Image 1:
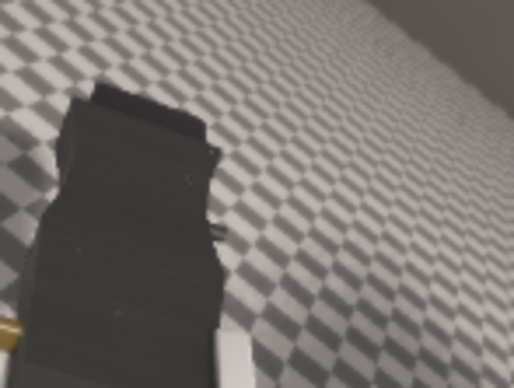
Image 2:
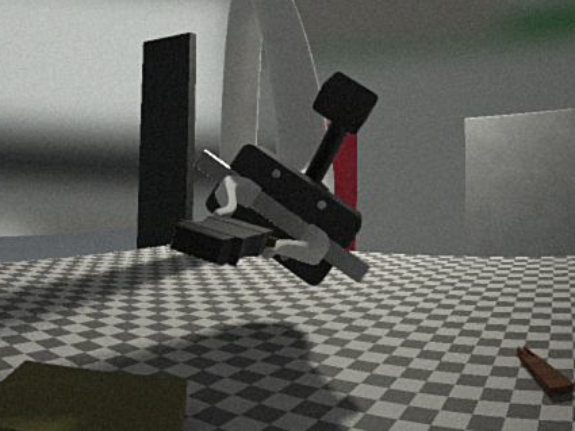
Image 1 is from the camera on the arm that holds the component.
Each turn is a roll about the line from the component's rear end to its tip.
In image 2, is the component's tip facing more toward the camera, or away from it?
Toward

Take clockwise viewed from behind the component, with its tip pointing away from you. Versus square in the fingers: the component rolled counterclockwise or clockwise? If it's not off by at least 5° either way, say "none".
Clockwise

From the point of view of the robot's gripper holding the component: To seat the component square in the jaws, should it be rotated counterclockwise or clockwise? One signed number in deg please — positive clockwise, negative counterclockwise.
-20.4

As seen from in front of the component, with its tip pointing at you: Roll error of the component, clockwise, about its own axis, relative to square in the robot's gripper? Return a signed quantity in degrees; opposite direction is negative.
-20.4

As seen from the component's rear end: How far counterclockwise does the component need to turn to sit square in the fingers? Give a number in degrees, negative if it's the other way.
+20.4
